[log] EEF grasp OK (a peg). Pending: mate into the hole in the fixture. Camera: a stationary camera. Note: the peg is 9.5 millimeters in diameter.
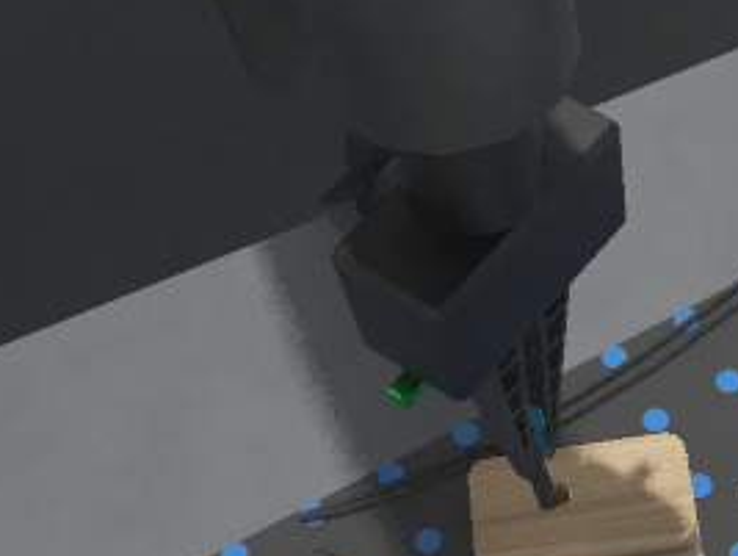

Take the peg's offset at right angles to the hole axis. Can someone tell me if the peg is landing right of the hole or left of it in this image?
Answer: It's landing left of it.
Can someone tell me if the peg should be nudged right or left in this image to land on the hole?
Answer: It should be nudged right.
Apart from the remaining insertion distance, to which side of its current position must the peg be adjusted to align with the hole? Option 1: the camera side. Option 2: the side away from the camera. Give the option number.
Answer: 2
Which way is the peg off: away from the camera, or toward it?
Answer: toward
